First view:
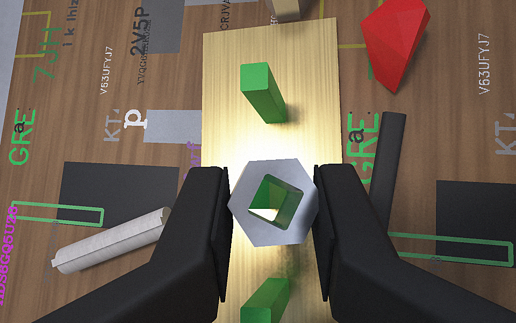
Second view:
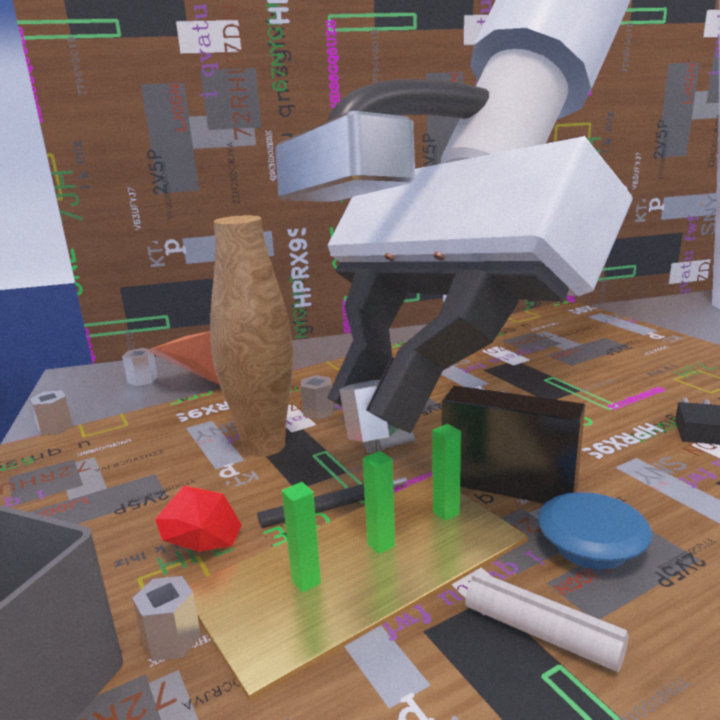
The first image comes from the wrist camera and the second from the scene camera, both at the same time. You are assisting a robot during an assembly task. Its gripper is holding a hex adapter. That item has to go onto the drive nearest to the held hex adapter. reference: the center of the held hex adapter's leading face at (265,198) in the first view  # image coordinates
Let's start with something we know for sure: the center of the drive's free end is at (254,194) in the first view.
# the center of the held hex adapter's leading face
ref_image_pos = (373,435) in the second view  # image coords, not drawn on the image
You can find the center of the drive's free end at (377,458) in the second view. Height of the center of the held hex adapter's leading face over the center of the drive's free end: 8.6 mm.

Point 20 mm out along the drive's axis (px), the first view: (237,190)
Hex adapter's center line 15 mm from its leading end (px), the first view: (272,200)
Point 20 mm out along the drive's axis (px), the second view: (375,416)
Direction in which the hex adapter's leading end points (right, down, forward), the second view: [0.16, 0.98, 0.11]
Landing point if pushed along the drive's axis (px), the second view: (374,452)
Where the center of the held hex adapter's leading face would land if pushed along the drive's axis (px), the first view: (270,199)
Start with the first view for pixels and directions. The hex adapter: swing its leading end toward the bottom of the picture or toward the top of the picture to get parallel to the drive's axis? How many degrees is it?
3° down
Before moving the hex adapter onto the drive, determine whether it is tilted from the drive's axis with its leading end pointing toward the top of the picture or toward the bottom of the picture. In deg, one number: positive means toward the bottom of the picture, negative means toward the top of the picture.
-3
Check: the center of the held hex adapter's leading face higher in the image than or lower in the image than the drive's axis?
Lower
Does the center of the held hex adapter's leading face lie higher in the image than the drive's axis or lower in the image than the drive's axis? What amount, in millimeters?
1.8 mm lower
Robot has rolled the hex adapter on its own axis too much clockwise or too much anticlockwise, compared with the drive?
clockwise
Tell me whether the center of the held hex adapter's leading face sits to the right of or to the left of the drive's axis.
Right
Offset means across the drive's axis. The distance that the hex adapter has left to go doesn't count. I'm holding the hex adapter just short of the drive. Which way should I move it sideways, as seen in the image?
Left.
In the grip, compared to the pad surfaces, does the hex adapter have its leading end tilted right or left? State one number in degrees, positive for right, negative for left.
-7
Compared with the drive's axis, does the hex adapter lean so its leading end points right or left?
Left
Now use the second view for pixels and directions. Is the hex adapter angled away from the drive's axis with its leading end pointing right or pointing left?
Right
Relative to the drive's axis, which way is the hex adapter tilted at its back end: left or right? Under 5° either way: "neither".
Left
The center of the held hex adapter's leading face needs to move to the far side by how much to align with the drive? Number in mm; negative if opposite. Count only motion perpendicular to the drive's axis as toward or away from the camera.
-5.2
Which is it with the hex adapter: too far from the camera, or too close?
Too far from the camera, 5.2 mm.
